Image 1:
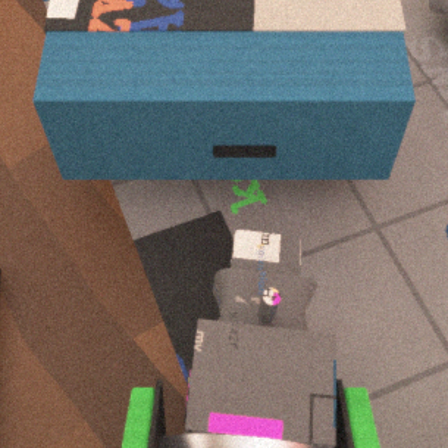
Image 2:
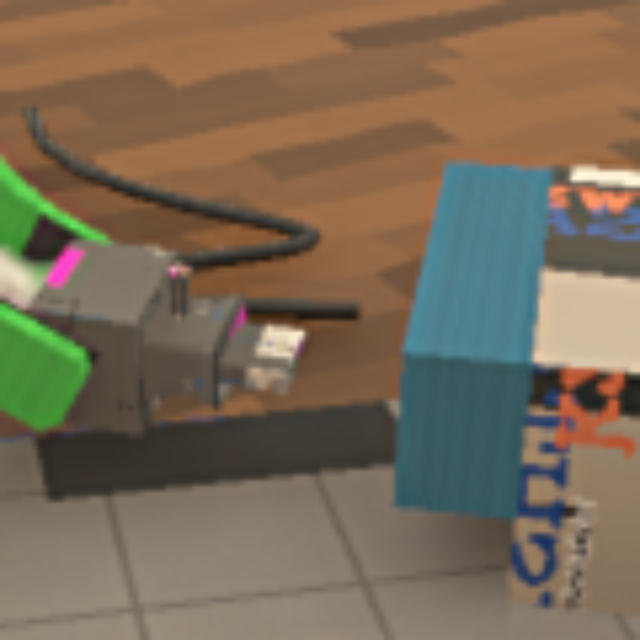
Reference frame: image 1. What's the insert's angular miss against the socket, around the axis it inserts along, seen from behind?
5 degrees clockwise

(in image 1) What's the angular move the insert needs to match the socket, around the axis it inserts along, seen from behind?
5 degrees counterclockwise

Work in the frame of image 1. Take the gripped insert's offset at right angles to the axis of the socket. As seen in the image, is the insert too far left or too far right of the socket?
Too far right

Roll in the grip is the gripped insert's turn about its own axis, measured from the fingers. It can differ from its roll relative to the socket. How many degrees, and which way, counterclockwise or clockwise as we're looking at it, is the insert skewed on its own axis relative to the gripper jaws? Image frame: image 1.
5 degrees clockwise

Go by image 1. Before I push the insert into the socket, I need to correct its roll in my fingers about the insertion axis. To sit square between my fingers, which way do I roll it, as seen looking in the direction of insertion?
Counterclockwise

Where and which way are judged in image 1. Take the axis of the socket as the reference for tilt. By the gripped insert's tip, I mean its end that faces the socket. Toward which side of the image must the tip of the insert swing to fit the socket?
Left

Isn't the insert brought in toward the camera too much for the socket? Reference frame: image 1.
No
